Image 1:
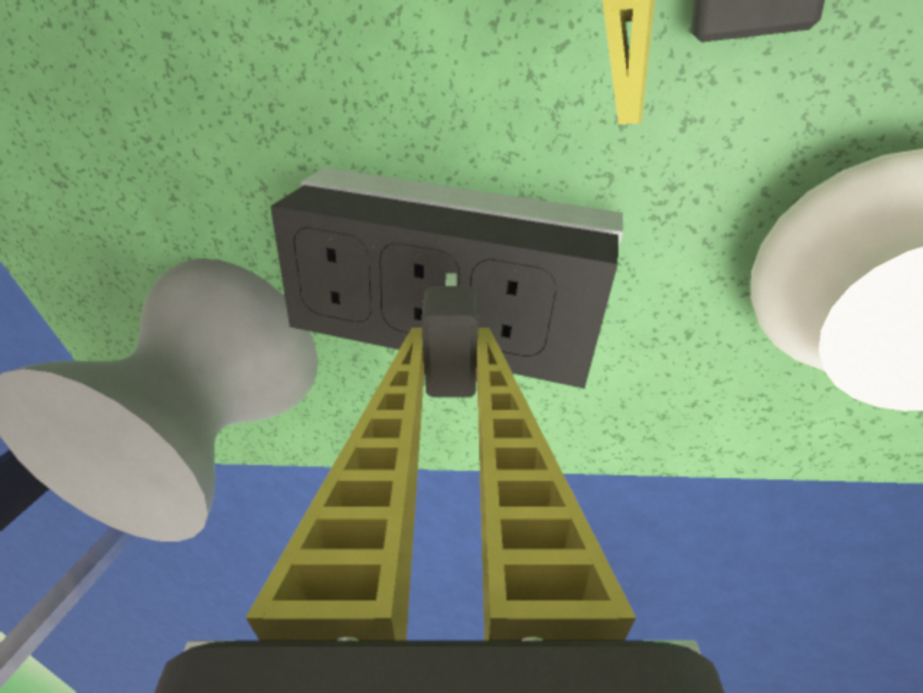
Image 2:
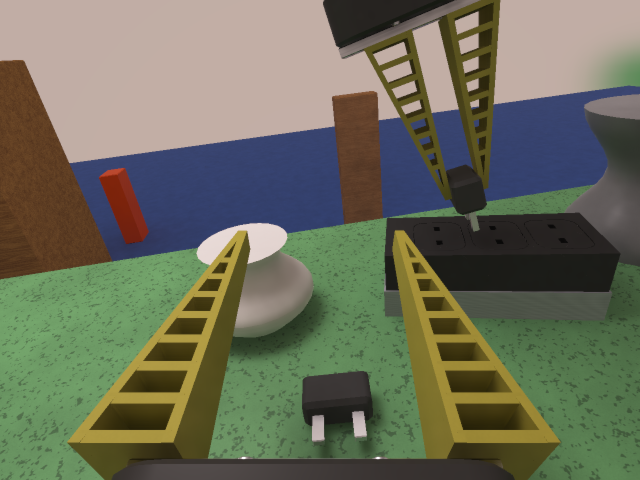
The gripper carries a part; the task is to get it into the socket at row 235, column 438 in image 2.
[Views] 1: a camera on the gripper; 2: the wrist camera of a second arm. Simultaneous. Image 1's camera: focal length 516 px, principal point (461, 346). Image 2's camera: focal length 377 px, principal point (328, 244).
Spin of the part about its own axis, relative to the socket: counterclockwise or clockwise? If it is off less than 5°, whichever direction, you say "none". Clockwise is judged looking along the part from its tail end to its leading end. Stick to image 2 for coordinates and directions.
none

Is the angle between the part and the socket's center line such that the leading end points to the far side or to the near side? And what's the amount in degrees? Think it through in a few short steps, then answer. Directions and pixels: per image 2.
Leading end at (472, 223)
30 mm back along its center line: (463, 185)
If it were straight, that would be at (475, 184)
The difference has a component of 0.3 px to the far side
At about 0.51 px/mm, that's 0.3 / 0.51 = 0.6 mm
Its tail end leans asin(0.6 / 30) = 1° that way, so its leading end points to the near side
Answer: near side, 1°

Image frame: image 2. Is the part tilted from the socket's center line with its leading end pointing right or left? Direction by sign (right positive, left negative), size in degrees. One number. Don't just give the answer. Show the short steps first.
Leading end at (472, 223)
30 mm back along its center line: (463, 185)
If it were straight, that would be at (475, 184)
The difference has a component of 12.2 px left
At about 1.56 px/mm, that's 12.2 / 1.56 = 7.8 mm
Its tail end leans asin(7.8 / 30) = 15° that way, so its leading end points right
Answer: 15

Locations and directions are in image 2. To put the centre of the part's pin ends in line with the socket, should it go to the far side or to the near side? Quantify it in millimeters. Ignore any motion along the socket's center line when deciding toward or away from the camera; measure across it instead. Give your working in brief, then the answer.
Image 2: leading end at (472, 223), socket at (438, 235)
Image 1: leading end at (451, 302), socket at (509, 310)
Let g be the gap along the axis, d the offset away from image 2's camera, and s the offset to the right in image 2
s ≈ 23.3 mm
In image 2 it looks 9.1 mm out along the axis: 0.89 g + 0.46 d - 0.02 s = 9.1
In image 1 it looks 4.6 mm out along the axis: 0.53 g + 0.85 d + 0.03 s = 4.6
Solving: g = 12.4 mm, d = -3.1 mm
Answer: far side, 3.1 mm

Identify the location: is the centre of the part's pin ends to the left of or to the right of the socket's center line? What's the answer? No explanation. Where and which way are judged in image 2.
right

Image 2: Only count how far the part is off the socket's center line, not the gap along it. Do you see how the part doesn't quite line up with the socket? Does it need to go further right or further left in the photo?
It needs to go further left.
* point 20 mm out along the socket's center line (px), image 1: (500, 335)
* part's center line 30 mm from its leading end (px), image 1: (450, 348)
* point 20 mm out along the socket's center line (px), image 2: (439, 211)
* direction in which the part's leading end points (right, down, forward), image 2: [0.34, 0.87, 0.36]
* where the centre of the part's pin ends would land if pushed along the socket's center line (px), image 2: (471, 238)
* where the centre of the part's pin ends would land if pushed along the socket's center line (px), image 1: (459, 288)

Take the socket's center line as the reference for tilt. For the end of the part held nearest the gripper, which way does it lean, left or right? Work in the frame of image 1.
right

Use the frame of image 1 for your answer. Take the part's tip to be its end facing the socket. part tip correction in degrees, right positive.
15
